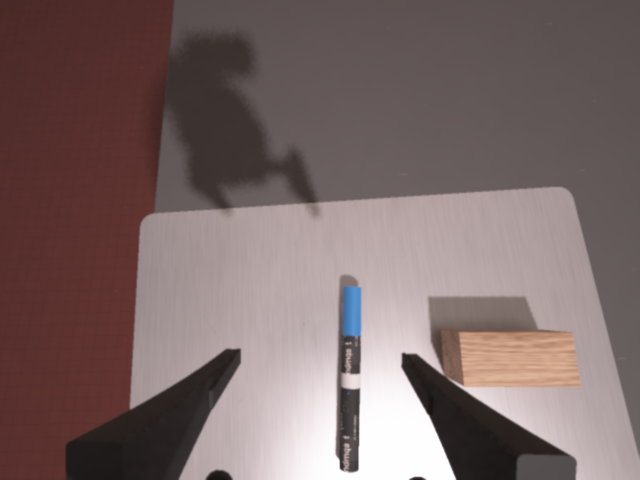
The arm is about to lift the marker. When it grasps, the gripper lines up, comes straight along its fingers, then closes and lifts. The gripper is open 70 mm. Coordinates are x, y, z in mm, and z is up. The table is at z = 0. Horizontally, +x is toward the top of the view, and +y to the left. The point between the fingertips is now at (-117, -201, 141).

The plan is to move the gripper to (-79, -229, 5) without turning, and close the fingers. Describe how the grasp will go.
It's held firmly, and lifts cleanly.

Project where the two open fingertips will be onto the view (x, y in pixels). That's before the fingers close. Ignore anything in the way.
(314, 289) and (393, 291)

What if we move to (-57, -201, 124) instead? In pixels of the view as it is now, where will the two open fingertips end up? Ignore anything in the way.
(255, 231) and (387, 234)

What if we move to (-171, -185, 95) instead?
(228, 447) and (357, 451)

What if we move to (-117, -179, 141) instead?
(192, 355) and (351, 359)

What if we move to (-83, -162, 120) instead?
(182, 281) and (314, 285)
